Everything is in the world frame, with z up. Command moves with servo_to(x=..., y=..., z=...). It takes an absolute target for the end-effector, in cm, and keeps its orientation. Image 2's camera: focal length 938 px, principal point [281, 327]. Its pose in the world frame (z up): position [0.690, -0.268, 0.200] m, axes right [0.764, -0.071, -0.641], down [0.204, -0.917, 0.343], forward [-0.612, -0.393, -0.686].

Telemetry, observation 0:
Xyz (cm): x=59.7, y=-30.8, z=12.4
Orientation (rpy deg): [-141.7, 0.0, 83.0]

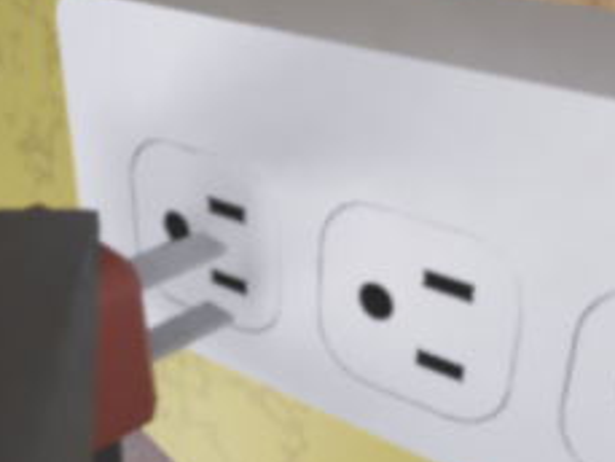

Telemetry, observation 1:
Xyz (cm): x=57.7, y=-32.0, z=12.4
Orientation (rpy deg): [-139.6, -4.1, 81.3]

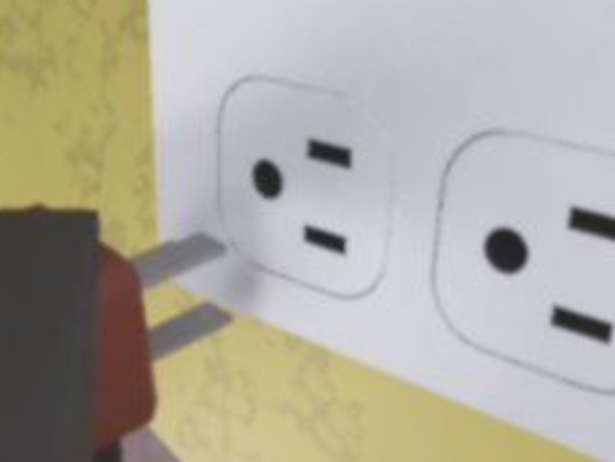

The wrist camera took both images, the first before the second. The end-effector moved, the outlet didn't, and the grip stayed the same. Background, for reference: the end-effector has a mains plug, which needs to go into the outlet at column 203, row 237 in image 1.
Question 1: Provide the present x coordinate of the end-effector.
57.7 cm

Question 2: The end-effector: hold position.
servo_to(x=57.7, y=-32.0, z=12.4)
